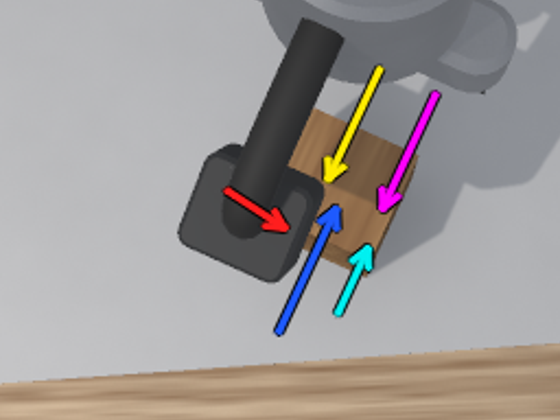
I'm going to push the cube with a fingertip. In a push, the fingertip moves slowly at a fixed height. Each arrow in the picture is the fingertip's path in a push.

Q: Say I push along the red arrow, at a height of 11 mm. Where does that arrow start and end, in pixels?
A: From (227, 190) to (284, 228)

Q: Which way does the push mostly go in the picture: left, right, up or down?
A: right

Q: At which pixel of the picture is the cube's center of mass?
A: (339, 194)

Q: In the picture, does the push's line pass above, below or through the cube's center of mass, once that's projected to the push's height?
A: Below it

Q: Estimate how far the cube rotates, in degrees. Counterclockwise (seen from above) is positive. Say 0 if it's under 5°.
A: 26
